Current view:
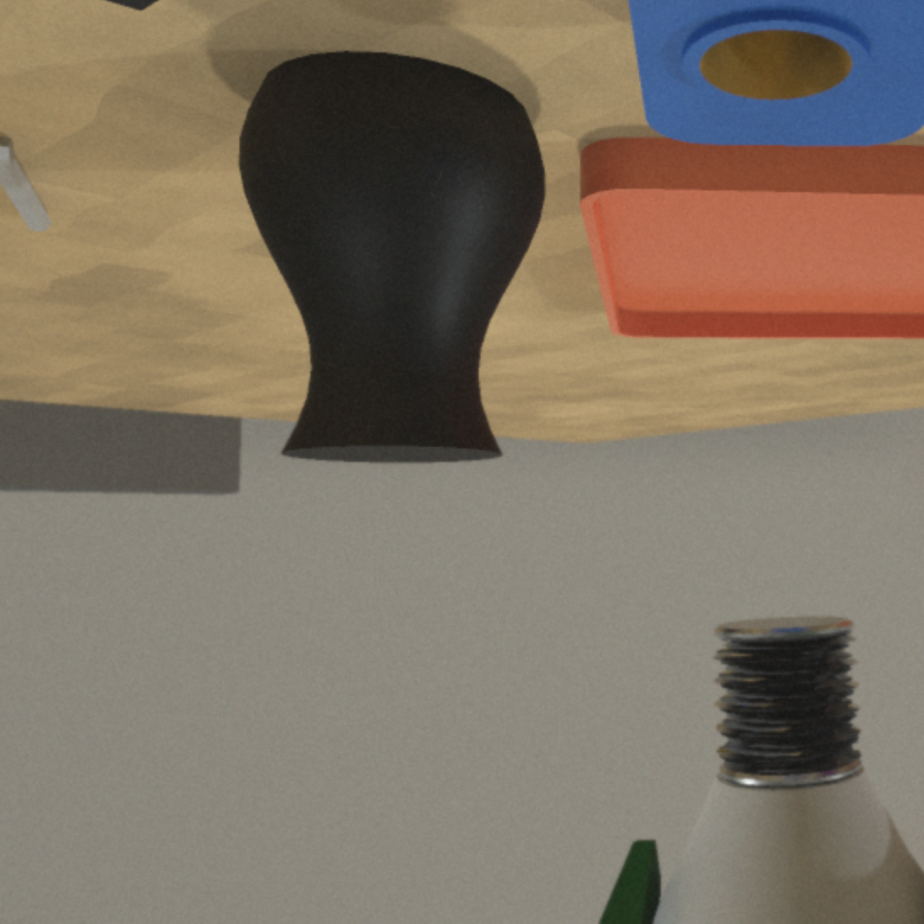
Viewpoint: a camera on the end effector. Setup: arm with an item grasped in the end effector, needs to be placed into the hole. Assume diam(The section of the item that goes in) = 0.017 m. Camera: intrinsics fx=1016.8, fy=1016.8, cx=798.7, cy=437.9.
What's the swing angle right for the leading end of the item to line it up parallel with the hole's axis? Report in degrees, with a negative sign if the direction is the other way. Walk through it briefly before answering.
Leading end at (783, 622)
30 mm back along its center line: (795, 889)
If it were straight, that would be at (789, 889)
The difference has a component of 6.7 px right
At about 8.79 px/mm, that's 6.7 / 8.79 = 0.8 mm
Its back end leans asin(0.8 / 30) = 2° that way, so its leading end points left
So: 2
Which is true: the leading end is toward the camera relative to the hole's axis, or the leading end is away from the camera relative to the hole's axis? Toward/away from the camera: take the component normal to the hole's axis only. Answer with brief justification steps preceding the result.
Leading end at (783, 622), hole at (776, 67)
Gap along the axis ≈ 65.2 mm
Pushed straight in, it lands at (772, 84)
Its miss has a component of 17.5 px away from the camera
Scale that way ≈ 3.73 px/mm
Offset = 17.5 / 3.73 = 4.7 mm
So: Away
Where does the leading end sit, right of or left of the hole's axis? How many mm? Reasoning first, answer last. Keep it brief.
Leading end at (783, 622), hole at (776, 67)
Gap along the axis ≈ 65.2 mm
Pushed straight in, it lands at (772, 84)
Its miss has a component of 4.3 px left
Scale that way ≈ 8.3 px/mm
Offset = 4.3 / 8.3 = 0.5 mm
So: Left, 0.5 mm
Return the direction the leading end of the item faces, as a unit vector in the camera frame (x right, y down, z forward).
[-0.05, -0.99, 0.10]
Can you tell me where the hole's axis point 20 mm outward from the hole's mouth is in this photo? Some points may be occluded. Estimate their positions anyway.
(779, 232)
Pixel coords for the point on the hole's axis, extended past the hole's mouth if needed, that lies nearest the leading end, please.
(788, 625)
